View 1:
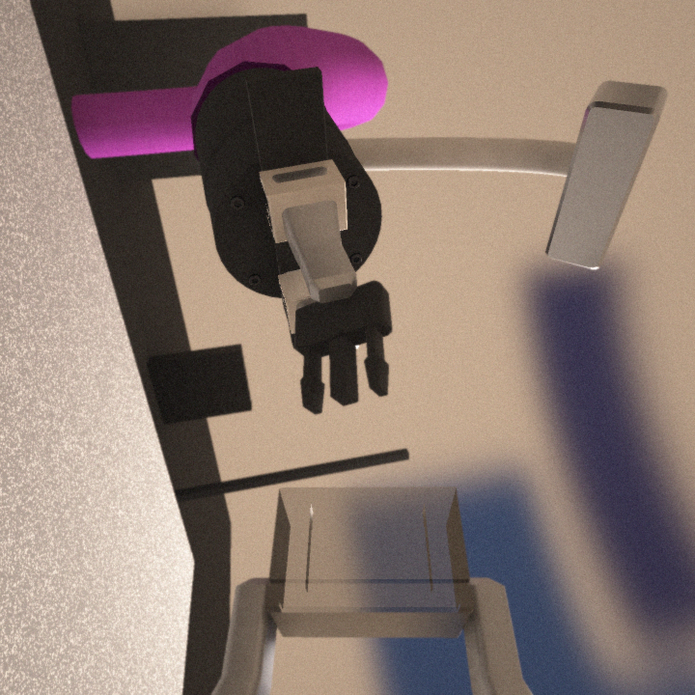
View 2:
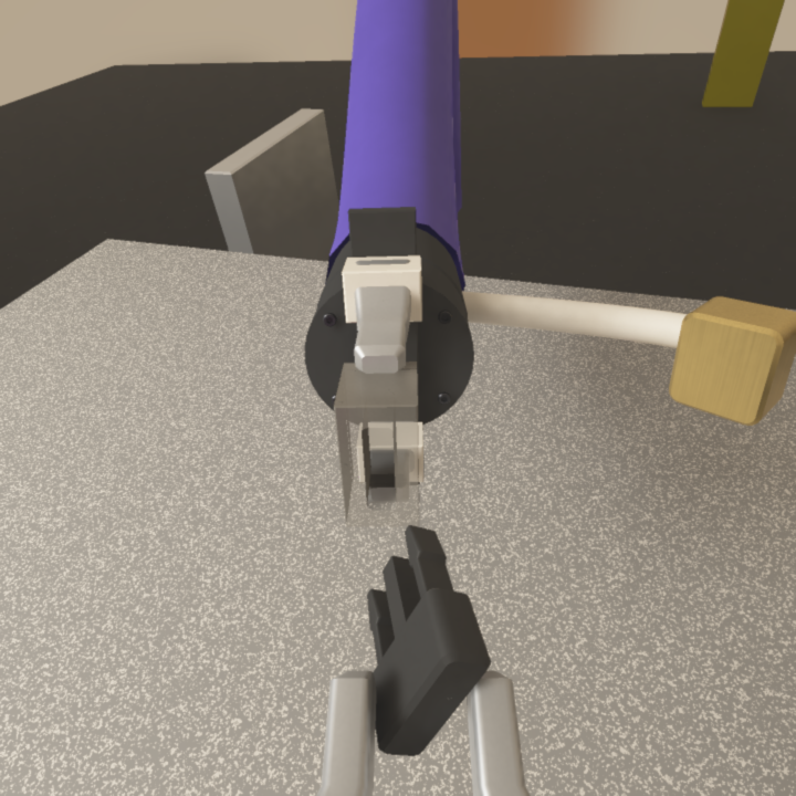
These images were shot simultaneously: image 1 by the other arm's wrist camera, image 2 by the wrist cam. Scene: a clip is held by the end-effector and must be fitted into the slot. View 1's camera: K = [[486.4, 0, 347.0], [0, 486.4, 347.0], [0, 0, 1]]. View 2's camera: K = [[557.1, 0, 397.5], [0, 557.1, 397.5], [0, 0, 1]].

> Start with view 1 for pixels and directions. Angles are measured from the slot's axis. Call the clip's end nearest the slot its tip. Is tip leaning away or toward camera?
away

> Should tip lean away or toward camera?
toward

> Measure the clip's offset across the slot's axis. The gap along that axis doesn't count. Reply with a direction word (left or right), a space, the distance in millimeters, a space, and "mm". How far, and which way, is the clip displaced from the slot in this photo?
left 6.0 mm

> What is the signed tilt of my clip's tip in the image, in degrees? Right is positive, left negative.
2°

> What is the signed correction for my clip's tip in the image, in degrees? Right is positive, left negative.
-2°

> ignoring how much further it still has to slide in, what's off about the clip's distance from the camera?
it's too close
